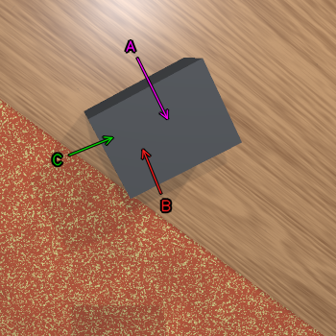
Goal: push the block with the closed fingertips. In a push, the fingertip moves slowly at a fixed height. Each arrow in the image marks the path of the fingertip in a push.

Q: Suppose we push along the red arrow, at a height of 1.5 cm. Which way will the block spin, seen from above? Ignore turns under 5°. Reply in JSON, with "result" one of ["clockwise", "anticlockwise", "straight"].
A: {"result": "clockwise"}

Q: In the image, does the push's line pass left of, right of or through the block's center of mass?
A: Left of it

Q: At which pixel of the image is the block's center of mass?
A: (158, 125)

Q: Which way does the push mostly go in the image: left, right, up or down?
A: up
